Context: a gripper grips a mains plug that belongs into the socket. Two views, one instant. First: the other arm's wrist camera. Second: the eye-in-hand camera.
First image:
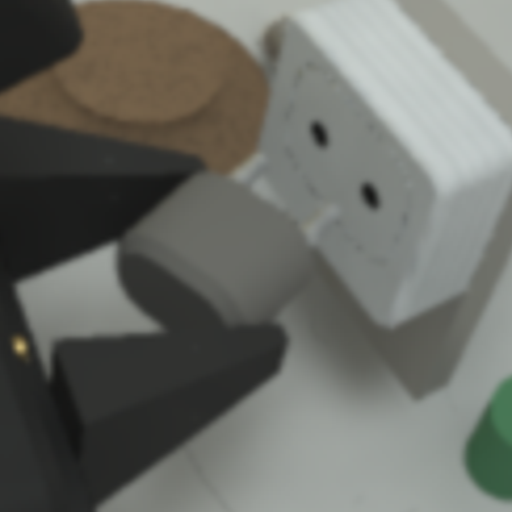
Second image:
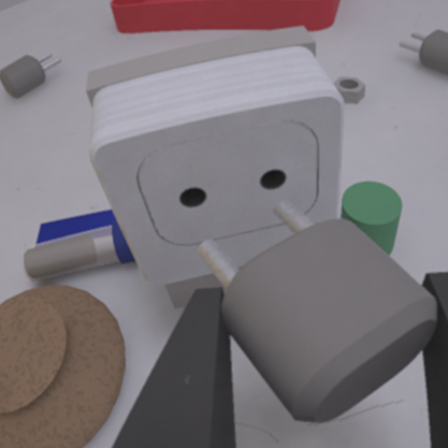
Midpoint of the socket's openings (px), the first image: [344, 165]
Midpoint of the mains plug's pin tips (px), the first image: [297, 184]
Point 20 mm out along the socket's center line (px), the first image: [267, 197]
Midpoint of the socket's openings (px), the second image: [233, 188]
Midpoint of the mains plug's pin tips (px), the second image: [243, 225]
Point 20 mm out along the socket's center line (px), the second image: [251, 253]
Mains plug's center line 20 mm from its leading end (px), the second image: [299, 284]
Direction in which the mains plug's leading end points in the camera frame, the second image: [-0.55, -0.66, 0.51]
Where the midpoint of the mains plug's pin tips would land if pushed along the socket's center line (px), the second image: [233, 187]
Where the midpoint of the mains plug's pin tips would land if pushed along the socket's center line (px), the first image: [345, 164]

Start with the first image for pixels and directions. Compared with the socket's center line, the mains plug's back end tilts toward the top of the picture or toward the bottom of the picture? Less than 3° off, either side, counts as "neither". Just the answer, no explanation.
Down

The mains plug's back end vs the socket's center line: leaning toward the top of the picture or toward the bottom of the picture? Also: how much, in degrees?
16° down

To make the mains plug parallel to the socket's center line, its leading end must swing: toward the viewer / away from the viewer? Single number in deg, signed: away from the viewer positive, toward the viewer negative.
-13

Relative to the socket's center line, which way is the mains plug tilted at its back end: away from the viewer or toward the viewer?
Toward
